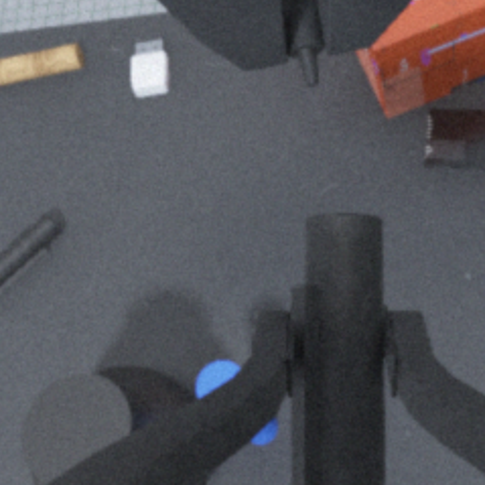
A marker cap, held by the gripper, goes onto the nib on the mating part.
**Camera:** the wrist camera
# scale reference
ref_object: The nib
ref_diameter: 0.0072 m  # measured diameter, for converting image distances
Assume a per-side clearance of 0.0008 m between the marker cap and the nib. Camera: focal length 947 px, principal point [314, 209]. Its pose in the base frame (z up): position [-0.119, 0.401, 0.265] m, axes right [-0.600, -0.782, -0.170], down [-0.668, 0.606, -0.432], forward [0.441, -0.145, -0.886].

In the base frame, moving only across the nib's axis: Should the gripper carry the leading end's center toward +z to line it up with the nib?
No

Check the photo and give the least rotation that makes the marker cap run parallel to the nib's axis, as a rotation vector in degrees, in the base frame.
[-3, 2, 11]

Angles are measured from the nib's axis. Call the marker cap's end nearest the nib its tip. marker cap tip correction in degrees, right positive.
-11

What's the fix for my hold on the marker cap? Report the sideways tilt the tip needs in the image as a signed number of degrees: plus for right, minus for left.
-11°

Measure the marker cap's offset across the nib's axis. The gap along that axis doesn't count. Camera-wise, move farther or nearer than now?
Farther

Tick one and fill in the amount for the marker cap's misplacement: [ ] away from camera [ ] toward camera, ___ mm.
Toward camera, 8.6 mm

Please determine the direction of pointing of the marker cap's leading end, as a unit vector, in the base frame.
[0.72, -0.62, 0.30]

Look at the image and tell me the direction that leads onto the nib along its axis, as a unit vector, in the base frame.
[0.83, -0.46, 0.30]
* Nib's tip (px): [313, 85]
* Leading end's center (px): [343, 218]
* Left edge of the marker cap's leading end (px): [304, 218]
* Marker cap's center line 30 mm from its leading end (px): [344, 415]
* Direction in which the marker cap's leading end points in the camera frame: [0.00, -0.99, 0.15]
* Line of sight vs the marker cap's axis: 82°
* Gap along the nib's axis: 24.7 mm
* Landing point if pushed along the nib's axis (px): [313, 68]
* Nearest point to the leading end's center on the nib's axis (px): [341, 226]
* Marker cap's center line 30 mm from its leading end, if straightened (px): [383, 411]
